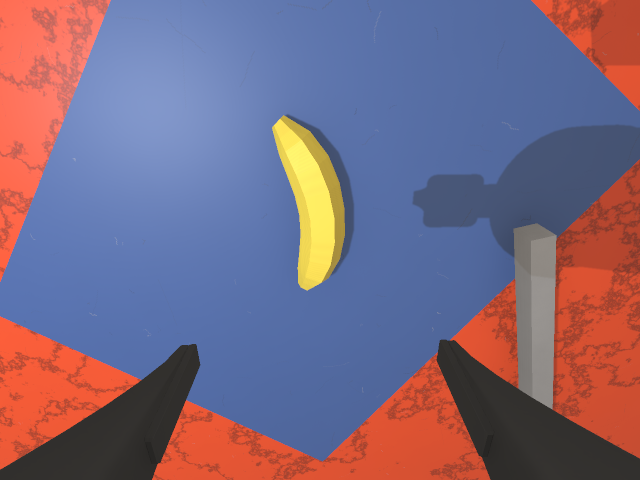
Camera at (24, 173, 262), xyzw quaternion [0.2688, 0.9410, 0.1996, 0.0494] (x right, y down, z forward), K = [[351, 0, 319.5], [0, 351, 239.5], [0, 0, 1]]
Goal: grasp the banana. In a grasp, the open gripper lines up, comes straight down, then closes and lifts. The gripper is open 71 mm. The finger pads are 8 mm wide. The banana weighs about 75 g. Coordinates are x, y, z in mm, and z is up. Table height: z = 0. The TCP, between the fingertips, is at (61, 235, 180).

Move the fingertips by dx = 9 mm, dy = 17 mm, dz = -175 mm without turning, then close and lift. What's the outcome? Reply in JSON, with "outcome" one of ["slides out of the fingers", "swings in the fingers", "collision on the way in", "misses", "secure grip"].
{"outcome": "secure grip"}

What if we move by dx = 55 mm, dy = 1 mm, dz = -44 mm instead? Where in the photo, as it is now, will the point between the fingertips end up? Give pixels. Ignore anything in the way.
(214, 335)

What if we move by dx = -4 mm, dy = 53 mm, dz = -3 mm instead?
(405, 439)

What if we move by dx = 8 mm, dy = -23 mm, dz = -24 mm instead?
(262, 267)

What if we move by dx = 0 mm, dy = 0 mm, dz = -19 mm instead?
(318, 313)

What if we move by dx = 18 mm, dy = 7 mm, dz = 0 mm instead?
(281, 391)

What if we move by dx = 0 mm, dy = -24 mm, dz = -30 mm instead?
(282, 247)

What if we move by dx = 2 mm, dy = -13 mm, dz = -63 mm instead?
(297, 237)

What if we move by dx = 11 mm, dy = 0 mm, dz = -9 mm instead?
(290, 345)
